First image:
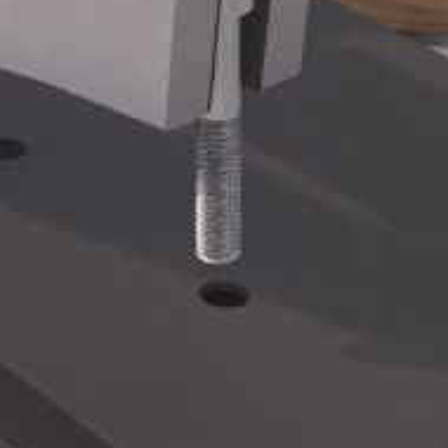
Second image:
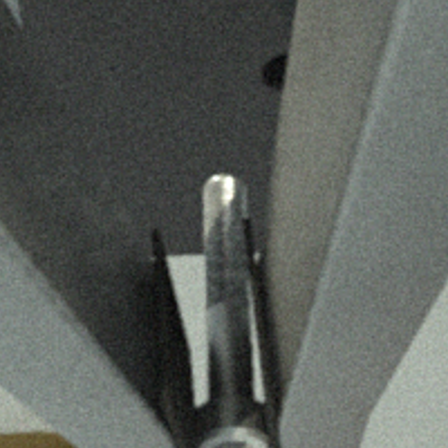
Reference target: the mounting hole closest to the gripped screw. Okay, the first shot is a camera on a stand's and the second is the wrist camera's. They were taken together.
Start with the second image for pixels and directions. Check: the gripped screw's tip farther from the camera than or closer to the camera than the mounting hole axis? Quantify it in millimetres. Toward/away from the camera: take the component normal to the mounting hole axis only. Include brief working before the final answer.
The second image: tip at (224, 187), mounting hole at (288, 72)
The first image: tip at (218, 253), mounting hole at (224, 294)
Let g be the gap along the axis, d the offset away from the second image's camera, and s the offset to the right in the second image
s ≈ -11.1 mm
In the second image it looks 14.0 mm out along the axis: 0.73 g + 0.68 d + 0.03 s = 14.0
In the first image it looks 5.4 mm out along the axis: 0.86 g - 0.3 d + 0.41 s = 5.4
Solving: g = 13.8 mm, d = 6.3 mm
Final answer: 6.3 mm farther
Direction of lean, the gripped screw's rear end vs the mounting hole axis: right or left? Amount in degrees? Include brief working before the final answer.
Tip at (224, 187)
30 mm back along its center line: (230, 372)
If it were straight, that would be at (246, 378)
The difference has a component of 14.3 px left
At about 8.01 px/mm, that's 14.3 / 8.01 = 1.8 mm
Its rear end leans asin(1.8 / 30) = 3° that way, so its tip points right
Final answer: 3° left
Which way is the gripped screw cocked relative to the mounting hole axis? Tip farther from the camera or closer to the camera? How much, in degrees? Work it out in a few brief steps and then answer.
If it were straight, the gripped screw would be seen about 53° from end-on
It's seen about 49° from end-on
Its rear end leans 53 - 49 = 4° closer to the camera, so its tip points farther from the camera
Final answer: 4° farther
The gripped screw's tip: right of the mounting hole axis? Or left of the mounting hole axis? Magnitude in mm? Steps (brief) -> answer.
Tip at (224, 187), mounting hole at (288, 72)
Gap along the axis ≈ 13.7 mm
Pushed straight in, it lands at (216, 112)
Its miss has a component of 76.9 px left
Scale that way ≈ 6.96 px/mm
Offset = 76.9 / 6.96 = 11.0 mm
Final answer: 11.0 mm left
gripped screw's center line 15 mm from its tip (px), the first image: (217, 153)
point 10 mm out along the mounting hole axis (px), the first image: (230, 233)
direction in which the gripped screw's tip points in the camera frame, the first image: [0.01, 0.83, 0.56]
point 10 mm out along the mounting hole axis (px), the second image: (297, 126)
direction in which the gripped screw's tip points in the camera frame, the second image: [-0.05, -0.84, 0.54]
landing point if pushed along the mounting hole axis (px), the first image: (209, 340)
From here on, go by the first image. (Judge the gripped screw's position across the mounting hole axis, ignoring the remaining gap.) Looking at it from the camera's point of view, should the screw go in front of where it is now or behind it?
behind
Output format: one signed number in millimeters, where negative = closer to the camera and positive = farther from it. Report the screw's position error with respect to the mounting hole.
-12.6
